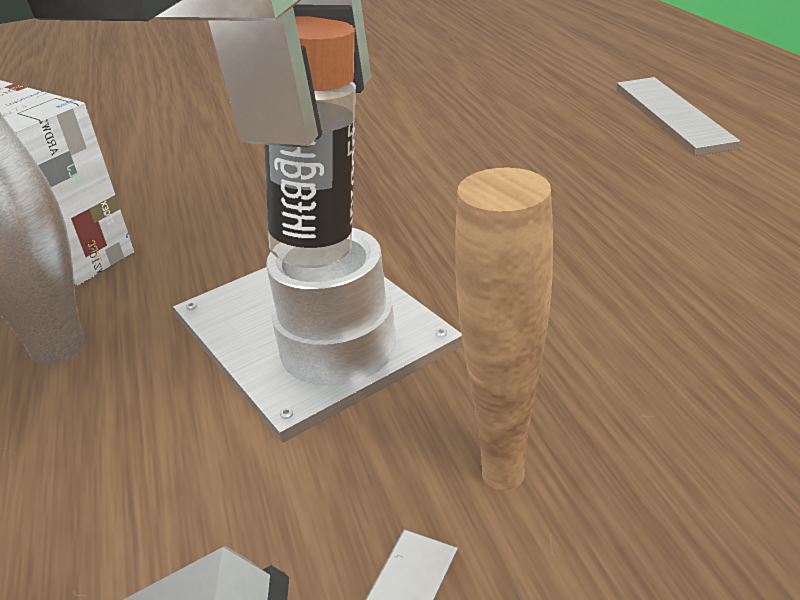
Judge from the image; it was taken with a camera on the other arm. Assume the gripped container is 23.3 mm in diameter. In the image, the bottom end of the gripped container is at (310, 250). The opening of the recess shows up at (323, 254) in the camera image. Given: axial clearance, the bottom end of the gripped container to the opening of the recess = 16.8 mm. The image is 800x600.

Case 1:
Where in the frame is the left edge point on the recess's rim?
(281, 261)
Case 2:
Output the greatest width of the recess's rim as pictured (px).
85 px
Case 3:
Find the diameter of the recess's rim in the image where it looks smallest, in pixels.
44 px
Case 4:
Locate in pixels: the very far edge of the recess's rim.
(319, 233)
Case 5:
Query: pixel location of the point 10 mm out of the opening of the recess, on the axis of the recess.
(319, 228)
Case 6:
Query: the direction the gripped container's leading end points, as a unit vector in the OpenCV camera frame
[-0.05, 0.83, 0.55]
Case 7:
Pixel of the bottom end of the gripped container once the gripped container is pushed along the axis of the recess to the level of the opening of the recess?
(318, 298)
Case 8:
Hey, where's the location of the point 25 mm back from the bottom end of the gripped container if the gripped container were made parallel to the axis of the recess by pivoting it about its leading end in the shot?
(296, 171)
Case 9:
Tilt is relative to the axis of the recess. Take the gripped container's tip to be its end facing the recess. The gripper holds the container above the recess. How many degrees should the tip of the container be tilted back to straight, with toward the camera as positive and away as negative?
-2°
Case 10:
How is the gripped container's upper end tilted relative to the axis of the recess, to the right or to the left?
right
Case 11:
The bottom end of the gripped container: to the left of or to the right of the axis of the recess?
left
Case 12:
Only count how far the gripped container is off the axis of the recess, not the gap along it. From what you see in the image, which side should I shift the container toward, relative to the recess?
The right
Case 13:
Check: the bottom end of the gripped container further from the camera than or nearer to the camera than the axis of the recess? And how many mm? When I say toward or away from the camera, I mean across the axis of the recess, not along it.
nearer, 24.1 mm
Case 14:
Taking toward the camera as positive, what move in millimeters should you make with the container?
-24.1 mm
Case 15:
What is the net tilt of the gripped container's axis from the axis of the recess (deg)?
8°
